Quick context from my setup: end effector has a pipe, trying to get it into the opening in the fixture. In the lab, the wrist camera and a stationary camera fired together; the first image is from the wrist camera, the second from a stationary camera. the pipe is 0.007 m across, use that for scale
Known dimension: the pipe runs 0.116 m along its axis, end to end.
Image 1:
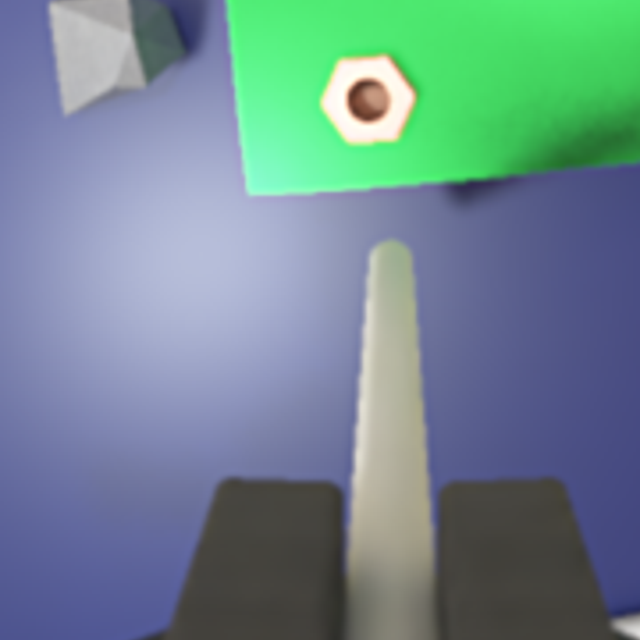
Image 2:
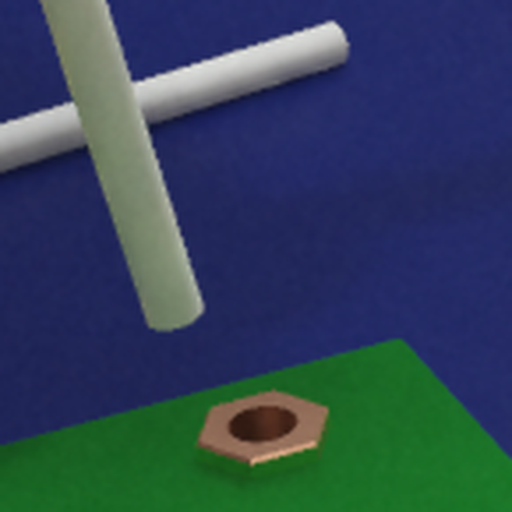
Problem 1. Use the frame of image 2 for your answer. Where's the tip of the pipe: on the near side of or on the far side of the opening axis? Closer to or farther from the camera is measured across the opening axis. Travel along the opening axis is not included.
far side
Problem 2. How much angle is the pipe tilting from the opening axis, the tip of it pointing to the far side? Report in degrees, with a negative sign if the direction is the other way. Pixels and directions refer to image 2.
1
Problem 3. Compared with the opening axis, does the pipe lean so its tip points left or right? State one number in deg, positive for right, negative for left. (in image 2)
9
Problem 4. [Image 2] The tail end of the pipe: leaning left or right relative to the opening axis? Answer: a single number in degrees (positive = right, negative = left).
-9
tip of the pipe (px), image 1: (391,260)
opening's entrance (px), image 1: (367,100)
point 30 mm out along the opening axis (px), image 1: (327,128)
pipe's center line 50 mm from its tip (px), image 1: (391,377)
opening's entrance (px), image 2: (262,424)
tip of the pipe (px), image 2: (175,314)
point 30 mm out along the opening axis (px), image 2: (235,189)
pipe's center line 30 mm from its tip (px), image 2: (105,100)
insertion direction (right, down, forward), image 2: [0.04, 0.90, 0.44]
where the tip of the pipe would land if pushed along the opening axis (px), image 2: (176,327)
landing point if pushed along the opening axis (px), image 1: (392,257)
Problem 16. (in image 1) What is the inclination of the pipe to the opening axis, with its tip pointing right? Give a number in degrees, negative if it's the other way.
-9
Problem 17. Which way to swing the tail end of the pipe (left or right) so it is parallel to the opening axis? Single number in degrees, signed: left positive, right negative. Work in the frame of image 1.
9
